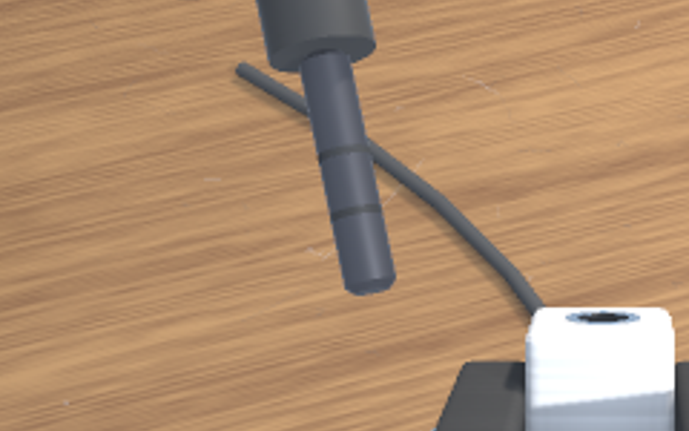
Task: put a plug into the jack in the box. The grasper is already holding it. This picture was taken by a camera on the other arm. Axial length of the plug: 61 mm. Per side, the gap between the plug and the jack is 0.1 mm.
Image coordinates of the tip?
[372, 291]
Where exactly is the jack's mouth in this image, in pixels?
[603, 317]
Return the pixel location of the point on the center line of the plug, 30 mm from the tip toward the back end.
[322, 54]
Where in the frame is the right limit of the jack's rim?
[628, 317]
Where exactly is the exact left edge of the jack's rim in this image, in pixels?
[577, 318]
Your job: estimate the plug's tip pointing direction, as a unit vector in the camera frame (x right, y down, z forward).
[0.22, 0.97, -0.12]
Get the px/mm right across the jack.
7.9
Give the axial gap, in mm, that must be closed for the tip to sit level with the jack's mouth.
4.7 mm
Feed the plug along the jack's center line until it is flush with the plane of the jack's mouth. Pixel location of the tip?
[373, 329]
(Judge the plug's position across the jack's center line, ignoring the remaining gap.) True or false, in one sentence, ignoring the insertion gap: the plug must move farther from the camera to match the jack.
True, it must move farther from the camera.
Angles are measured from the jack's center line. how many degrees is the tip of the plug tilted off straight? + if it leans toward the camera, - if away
+16°
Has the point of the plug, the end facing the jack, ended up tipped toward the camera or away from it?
Toward the camera
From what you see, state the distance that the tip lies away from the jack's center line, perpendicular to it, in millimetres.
28.9 mm
